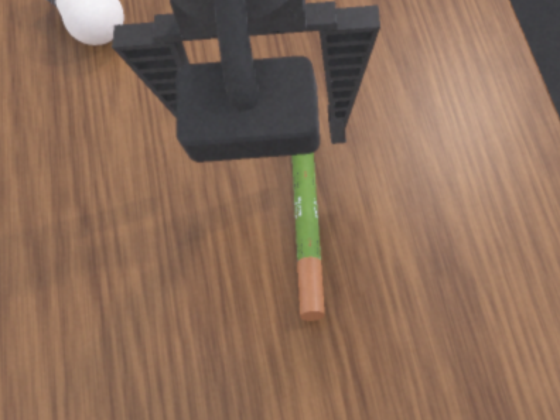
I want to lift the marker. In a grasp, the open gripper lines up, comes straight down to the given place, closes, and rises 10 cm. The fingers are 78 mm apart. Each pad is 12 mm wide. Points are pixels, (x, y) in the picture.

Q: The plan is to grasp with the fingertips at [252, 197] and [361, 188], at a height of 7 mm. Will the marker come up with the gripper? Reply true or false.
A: true
